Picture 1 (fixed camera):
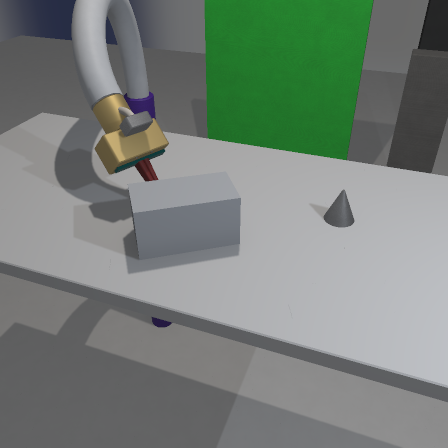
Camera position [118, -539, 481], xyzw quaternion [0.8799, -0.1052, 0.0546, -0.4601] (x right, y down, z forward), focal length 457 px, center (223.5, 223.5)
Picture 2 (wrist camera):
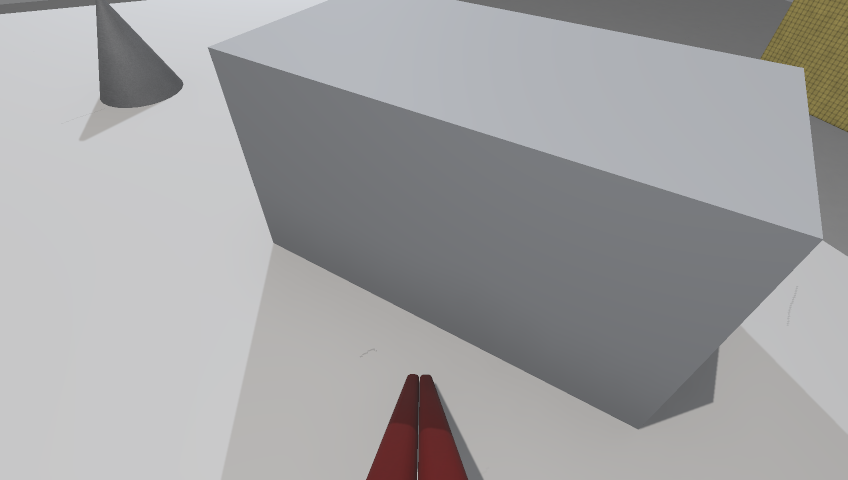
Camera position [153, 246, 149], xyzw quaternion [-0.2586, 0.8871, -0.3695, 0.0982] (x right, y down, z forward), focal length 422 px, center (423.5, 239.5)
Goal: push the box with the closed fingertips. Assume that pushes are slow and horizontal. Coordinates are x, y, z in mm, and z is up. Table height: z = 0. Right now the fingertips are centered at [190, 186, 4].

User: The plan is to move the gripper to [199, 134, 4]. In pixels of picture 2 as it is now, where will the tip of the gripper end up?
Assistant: [463, 281]

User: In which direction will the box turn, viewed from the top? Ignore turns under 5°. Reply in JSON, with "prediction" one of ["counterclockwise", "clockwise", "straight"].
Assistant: {"prediction": "straight"}

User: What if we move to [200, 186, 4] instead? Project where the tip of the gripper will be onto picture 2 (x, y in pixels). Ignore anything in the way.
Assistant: [395, 371]

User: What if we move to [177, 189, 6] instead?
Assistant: [447, 409]

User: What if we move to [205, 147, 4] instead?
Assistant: [438, 295]

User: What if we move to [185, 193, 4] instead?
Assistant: [419, 409]
